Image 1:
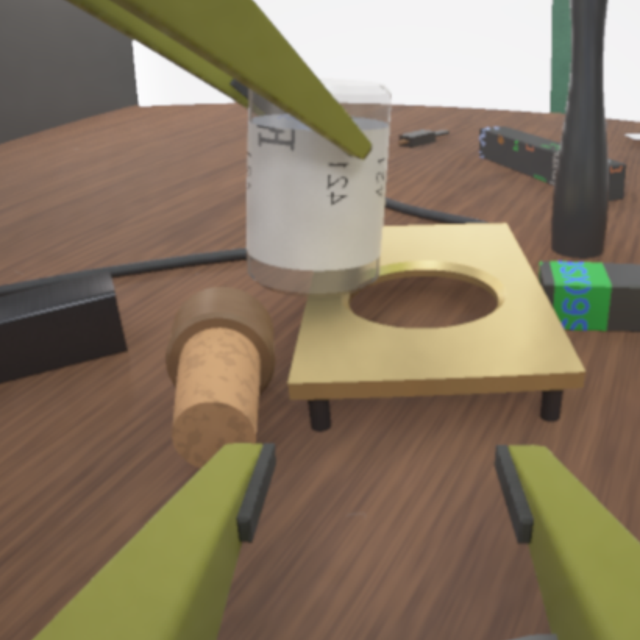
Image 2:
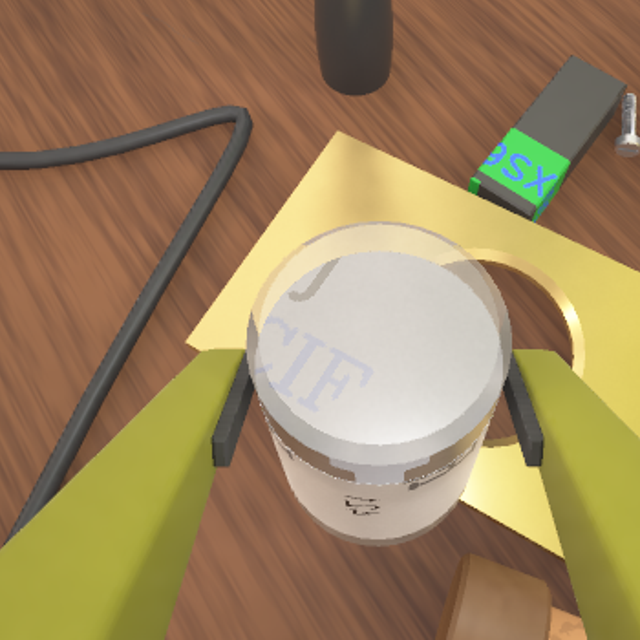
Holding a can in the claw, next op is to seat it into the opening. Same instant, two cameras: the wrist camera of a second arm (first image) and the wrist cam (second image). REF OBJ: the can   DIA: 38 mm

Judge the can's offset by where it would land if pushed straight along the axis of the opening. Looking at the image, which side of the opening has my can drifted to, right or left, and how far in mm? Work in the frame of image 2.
Left, 16 mm
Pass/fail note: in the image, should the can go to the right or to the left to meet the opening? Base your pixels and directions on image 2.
To the right
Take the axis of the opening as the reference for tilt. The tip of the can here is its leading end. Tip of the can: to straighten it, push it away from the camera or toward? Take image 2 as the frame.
Away
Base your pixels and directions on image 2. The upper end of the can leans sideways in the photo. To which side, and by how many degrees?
Left, 2°
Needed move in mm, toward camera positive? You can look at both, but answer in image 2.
-28 mm
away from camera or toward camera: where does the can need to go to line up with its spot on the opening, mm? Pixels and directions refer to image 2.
away from camera, 28 mm
